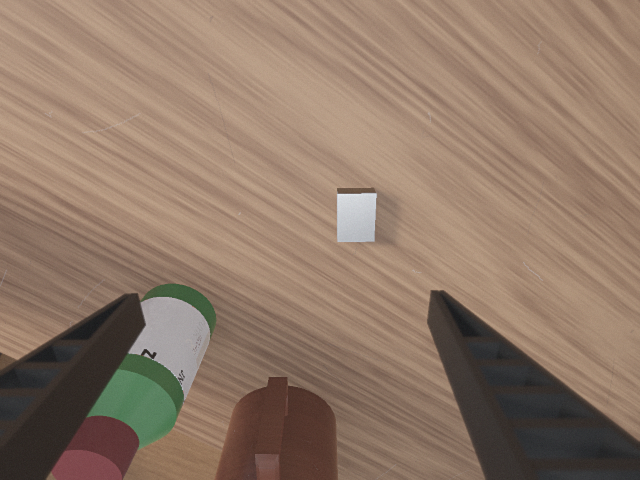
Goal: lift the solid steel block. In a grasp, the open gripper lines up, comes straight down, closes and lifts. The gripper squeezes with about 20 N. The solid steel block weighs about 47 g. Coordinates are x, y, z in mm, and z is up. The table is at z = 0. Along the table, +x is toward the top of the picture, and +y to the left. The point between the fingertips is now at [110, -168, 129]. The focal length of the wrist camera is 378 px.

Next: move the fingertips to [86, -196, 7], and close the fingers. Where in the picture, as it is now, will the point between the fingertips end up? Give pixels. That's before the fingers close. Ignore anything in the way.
[357, 215]

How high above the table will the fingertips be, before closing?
7 mm

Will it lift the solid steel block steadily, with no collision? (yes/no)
yes
